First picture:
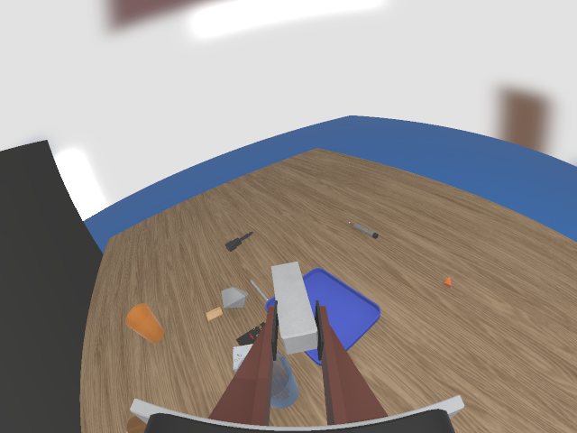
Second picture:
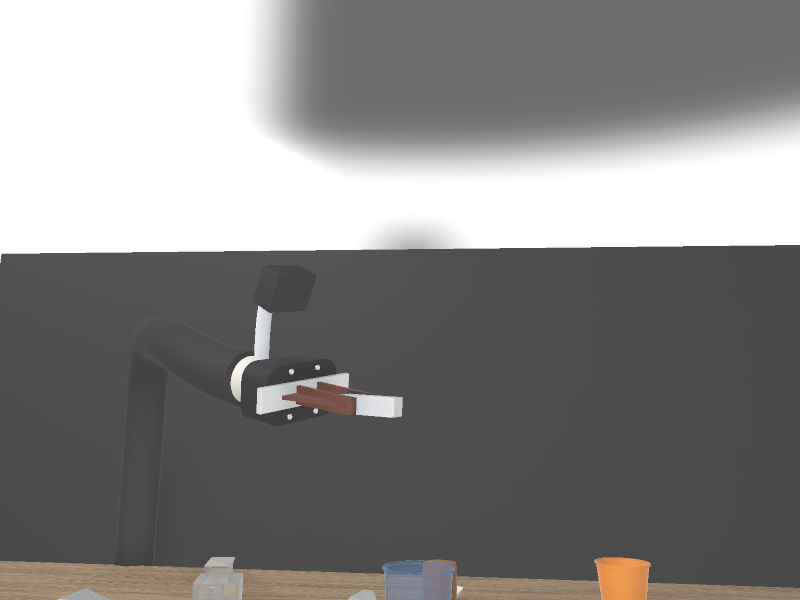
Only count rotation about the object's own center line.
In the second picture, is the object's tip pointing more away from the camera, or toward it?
Toward
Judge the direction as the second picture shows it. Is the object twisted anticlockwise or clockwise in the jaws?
Clockwise
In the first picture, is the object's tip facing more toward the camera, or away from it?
Away
